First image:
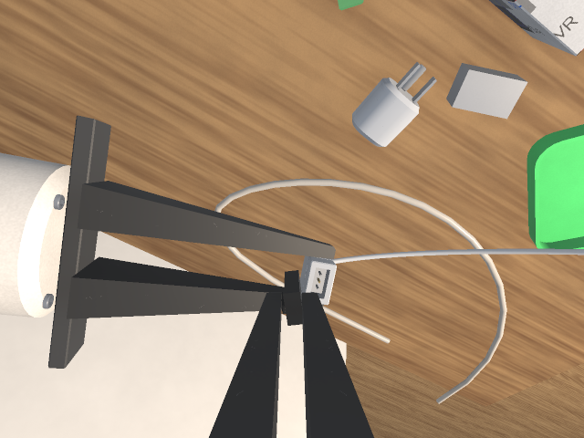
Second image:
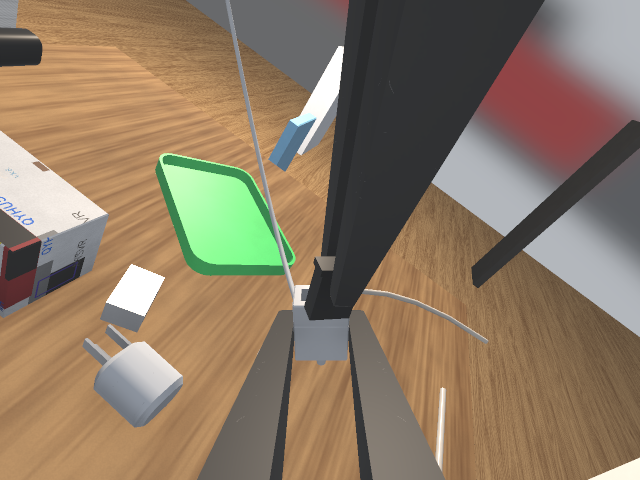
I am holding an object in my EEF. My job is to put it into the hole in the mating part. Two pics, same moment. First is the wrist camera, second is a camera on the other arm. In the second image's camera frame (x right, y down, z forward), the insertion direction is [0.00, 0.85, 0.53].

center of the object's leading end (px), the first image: [293, 283]
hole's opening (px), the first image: [320, 283]
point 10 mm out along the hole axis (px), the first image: [323, 291]
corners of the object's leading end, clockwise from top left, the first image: [284, 271], [298, 269], [302, 295], [288, 297]
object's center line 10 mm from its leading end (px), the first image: [293, 297]
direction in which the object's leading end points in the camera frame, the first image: [0.00, -0.36, 0.93]
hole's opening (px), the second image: [321, 294]
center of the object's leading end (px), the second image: [326, 313]
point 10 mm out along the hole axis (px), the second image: [321, 268]
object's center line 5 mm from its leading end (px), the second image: [330, 299]
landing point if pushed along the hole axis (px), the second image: [326, 318]
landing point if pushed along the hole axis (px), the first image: [293, 282]
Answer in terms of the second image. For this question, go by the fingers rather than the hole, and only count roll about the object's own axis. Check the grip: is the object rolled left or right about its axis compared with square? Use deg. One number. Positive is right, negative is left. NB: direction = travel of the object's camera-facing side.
7
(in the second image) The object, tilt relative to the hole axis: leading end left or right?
left
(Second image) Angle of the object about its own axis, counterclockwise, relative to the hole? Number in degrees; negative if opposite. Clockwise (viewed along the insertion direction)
19
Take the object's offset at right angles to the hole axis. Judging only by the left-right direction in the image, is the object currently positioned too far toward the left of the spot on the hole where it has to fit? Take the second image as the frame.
No
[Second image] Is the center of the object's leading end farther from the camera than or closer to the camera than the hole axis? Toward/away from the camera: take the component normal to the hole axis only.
closer
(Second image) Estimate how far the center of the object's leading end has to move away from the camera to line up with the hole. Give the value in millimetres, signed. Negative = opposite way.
10.8
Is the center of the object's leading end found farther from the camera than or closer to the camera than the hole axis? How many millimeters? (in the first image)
3.8 mm closer
